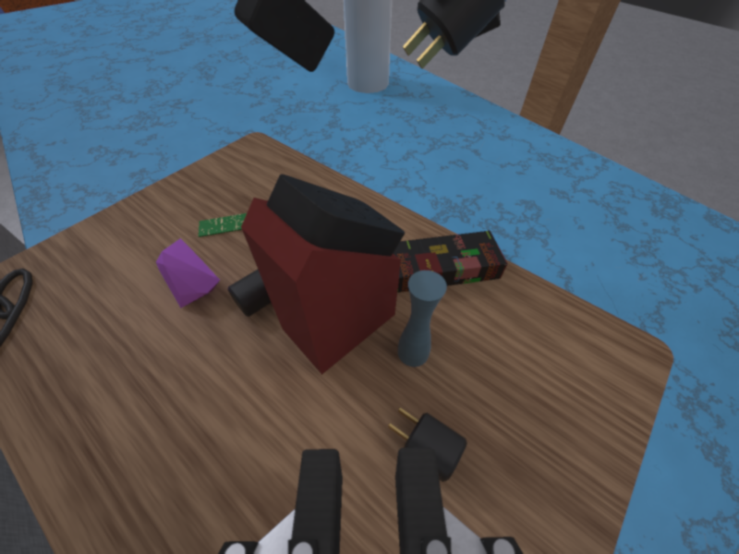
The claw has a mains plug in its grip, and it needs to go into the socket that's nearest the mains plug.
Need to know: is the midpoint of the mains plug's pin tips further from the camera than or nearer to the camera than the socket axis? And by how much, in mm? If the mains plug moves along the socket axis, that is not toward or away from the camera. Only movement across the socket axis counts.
Can't tell exactly from this view: probably between 0.0 mm and 14.0 mm further. I'd look again from closer, or from another side.
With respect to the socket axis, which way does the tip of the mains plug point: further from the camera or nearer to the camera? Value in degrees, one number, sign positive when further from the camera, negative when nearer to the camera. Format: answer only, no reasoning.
4
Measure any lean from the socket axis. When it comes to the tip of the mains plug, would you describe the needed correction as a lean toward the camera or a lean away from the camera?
Toward
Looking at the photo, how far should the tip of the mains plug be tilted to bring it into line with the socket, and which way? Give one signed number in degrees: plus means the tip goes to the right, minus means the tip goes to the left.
16°
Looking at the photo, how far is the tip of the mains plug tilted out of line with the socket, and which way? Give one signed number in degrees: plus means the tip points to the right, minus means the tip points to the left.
-16°
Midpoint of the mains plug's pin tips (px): [412, 58]
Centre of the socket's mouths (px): [342, 204]
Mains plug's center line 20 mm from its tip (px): [441, 25]
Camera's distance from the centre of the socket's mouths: 21.3 cm
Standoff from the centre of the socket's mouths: 85.3 mm
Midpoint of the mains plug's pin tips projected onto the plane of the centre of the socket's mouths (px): [337, 201]
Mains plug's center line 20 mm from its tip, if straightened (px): [432, 18]
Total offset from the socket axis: 4.1 mm
